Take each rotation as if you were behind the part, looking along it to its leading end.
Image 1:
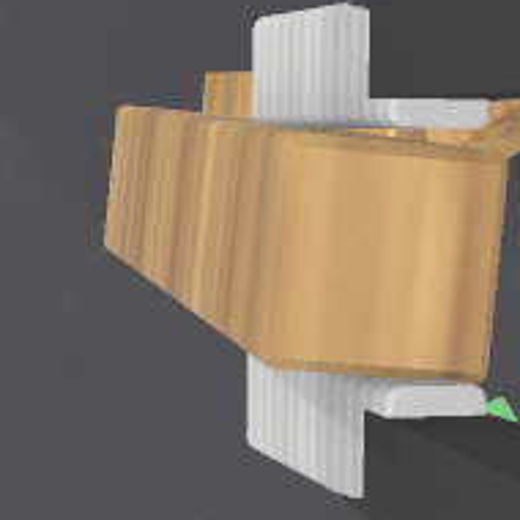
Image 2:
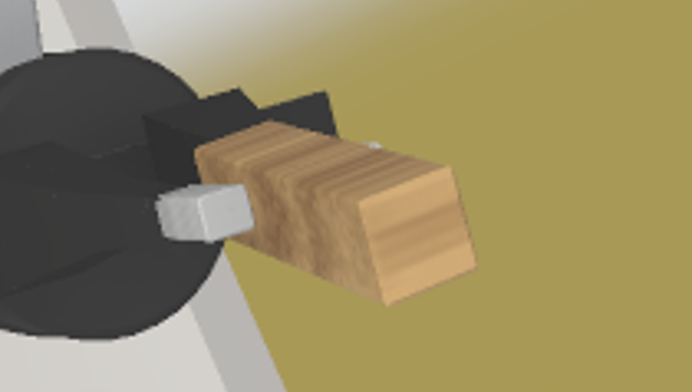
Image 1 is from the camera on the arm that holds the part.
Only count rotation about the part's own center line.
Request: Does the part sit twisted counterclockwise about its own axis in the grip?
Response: no
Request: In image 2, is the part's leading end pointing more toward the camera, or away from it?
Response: toward
